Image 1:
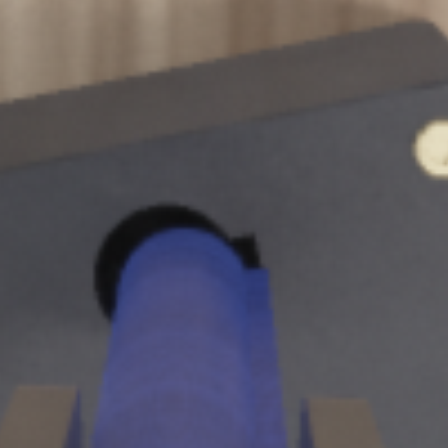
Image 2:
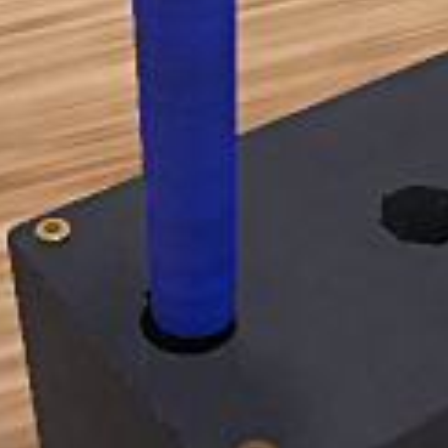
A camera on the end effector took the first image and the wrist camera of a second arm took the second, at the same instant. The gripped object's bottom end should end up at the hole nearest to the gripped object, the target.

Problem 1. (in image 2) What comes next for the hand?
Twist the gripped object 5.6° anticlockwise, as seen from its rear end. Shift the gripped object 0.06 cm to the left and 0.17 cm toward the viewer. Then push it straight in.

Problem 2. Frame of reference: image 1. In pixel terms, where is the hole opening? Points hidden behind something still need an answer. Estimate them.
(167, 277)

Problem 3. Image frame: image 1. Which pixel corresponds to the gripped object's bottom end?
(184, 292)

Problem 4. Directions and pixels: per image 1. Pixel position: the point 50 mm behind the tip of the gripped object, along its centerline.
(176, 431)

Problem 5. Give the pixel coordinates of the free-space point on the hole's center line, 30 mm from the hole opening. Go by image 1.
(160, 350)

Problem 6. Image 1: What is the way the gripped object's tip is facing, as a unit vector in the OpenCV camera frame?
[0.03, -0.03, 1.00]

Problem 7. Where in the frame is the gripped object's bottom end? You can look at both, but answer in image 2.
(193, 310)

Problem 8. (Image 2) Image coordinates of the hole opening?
(188, 321)

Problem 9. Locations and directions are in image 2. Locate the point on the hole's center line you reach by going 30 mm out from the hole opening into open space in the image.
(182, 124)

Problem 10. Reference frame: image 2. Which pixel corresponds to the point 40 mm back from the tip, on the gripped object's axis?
(185, 36)

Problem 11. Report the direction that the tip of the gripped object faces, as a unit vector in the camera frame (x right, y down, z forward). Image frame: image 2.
[0.05, 0.69, 0.72]

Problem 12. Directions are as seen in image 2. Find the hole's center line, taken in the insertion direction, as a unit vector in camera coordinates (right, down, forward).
[0.05, 0.69, 0.72]

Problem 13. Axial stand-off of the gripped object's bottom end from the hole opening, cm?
0.02 cm

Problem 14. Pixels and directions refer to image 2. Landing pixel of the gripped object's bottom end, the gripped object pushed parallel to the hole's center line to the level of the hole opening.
(193, 311)

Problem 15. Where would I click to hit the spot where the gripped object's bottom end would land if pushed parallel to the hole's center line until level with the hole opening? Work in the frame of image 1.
(184, 291)
